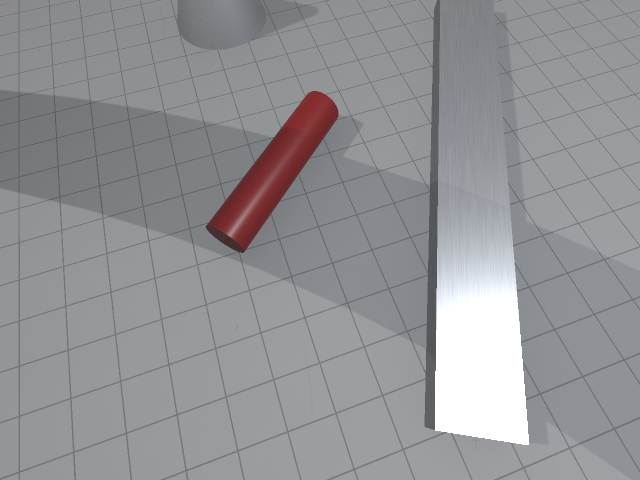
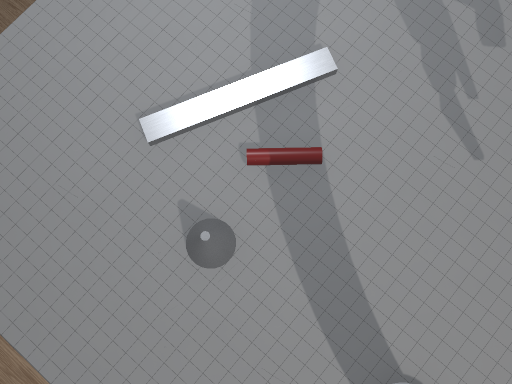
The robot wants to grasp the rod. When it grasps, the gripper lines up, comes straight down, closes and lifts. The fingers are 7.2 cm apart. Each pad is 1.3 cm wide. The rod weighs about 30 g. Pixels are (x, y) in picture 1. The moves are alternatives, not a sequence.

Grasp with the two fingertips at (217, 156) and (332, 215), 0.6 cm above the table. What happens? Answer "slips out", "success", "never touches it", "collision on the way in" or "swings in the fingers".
success

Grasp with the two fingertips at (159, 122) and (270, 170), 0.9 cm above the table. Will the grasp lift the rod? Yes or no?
No

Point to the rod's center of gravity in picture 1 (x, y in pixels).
(277, 167)

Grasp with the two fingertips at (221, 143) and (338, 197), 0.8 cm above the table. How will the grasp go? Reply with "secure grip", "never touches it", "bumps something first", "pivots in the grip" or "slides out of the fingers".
secure grip

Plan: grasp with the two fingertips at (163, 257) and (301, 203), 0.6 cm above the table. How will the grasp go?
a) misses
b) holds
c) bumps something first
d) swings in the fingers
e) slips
e

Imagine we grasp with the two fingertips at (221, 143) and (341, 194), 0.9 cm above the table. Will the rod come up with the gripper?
Yes
